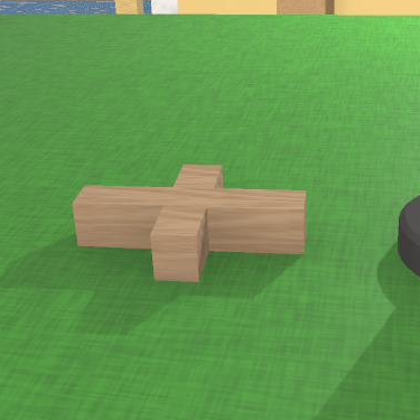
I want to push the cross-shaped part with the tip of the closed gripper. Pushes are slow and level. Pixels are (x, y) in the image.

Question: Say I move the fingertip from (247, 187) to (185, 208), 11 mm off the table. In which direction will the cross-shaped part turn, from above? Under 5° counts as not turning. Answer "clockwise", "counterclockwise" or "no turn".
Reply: counterclockwise
